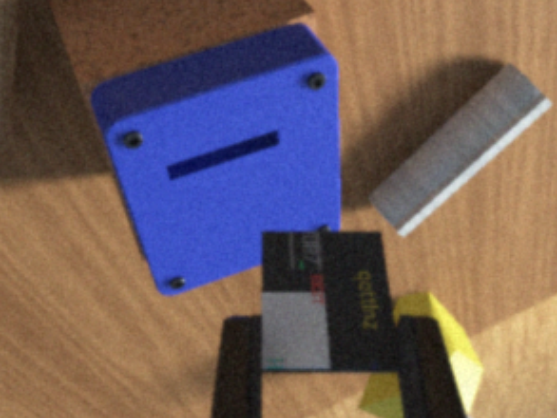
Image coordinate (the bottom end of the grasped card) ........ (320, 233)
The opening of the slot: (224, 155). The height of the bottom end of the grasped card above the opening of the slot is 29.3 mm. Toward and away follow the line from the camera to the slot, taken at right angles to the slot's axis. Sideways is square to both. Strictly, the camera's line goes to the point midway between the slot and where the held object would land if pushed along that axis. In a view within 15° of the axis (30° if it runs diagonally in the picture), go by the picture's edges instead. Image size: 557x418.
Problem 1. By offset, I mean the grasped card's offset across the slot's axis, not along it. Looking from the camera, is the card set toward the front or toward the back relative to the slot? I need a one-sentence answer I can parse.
It is set toward the back.

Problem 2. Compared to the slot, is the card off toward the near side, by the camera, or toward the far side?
Toward the far side, 4.8 mm.

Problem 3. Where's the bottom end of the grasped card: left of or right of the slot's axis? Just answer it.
right

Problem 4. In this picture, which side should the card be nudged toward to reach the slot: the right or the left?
It should be nudged toward the left.

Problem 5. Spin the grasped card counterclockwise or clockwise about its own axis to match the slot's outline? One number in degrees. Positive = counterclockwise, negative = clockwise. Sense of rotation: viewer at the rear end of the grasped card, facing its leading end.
6

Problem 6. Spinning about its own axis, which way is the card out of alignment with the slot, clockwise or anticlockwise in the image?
It's out clockwise.

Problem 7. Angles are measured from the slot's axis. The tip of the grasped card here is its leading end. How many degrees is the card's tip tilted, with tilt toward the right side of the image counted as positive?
20°

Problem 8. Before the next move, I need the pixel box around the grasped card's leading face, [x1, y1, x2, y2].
[260, 229, 381, 236]

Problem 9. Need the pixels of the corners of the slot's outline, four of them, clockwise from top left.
(166, 166), (278, 129), (279, 144), (170, 180)

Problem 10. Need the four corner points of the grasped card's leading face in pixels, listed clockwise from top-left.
(261, 229), (381, 229), (379, 236), (260, 236)

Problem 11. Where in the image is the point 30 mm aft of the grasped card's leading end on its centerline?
(330, 361)

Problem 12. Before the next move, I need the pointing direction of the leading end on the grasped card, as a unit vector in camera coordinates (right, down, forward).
[0.00, -0.79, 0.62]

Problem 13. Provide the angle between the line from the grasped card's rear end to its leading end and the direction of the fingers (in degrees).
0°

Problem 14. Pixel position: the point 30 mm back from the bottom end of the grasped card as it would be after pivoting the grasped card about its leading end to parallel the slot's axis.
(390, 347)

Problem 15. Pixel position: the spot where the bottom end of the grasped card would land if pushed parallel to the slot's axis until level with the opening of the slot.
(268, 147)

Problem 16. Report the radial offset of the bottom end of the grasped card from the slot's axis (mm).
10.6 mm
